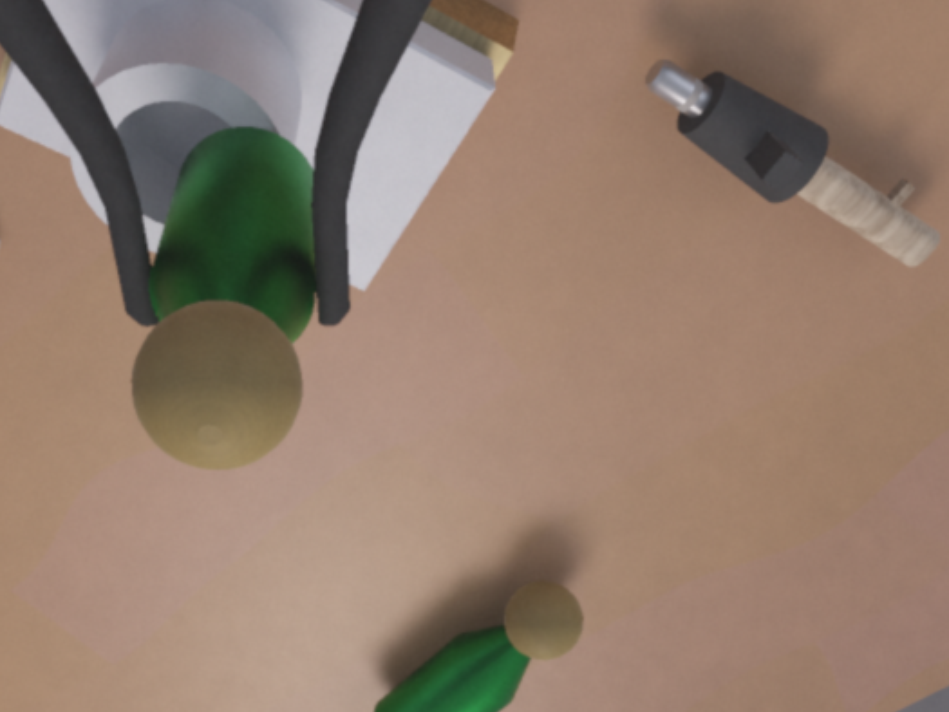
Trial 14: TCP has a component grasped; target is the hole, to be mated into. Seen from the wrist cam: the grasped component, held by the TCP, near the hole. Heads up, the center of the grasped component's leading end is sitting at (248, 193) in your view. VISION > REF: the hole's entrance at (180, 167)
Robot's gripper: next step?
Tilt the component's rear end 7° to the far side, pivoting on its leading end. Move the component 10.9 mm left. Then guide it straight in.
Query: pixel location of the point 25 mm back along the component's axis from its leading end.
(236, 269)
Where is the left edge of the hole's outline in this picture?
(109, 145)
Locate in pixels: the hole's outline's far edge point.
(166, 225)
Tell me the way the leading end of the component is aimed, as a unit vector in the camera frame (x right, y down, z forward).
[-0.04, -0.59, 0.81]
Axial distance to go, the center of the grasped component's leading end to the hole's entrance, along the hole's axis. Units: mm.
1.8 mm
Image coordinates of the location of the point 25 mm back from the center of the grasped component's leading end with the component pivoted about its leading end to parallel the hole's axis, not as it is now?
(228, 287)
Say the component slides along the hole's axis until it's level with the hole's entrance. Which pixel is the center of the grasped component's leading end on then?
(250, 187)
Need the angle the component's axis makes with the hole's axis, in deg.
7
